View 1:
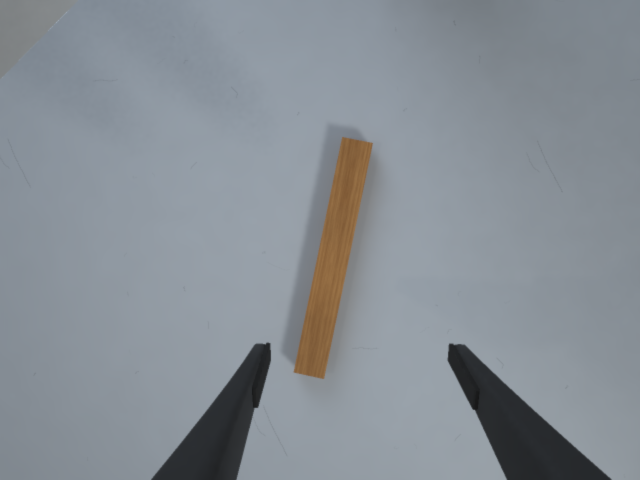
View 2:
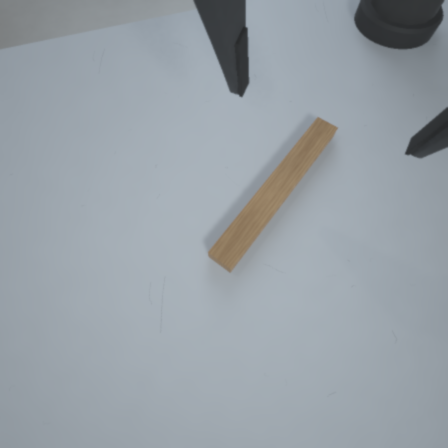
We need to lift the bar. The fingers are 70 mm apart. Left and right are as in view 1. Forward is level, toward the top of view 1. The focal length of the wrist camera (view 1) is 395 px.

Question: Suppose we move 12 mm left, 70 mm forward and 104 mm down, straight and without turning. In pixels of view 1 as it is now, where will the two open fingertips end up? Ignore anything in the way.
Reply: (277, 200) and (383, 199)

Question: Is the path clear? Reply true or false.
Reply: true

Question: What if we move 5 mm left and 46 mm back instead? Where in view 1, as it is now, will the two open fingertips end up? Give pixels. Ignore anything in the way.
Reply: (259, 466) and (436, 468)

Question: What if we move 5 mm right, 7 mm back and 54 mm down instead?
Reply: (295, 336) and (427, 336)
